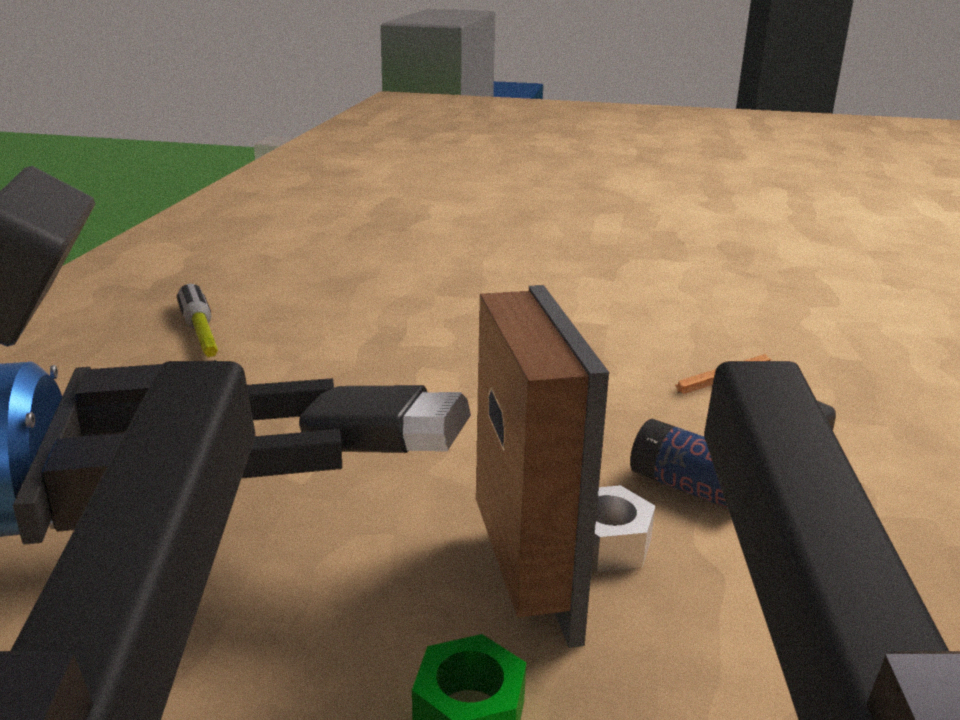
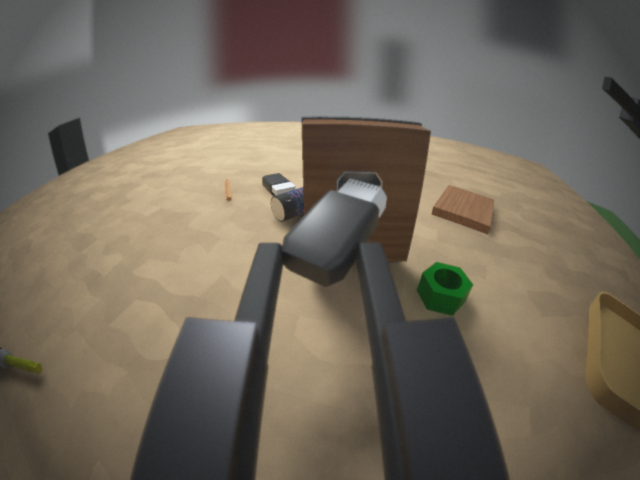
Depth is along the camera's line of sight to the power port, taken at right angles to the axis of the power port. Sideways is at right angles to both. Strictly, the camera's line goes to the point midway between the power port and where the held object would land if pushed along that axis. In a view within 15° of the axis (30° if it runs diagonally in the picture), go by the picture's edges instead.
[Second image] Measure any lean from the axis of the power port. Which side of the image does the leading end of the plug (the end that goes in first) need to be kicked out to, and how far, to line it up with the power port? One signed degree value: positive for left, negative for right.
33°
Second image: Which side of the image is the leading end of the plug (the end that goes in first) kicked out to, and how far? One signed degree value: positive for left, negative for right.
-33°
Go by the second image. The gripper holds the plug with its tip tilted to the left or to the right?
The tip is tilted to the right.
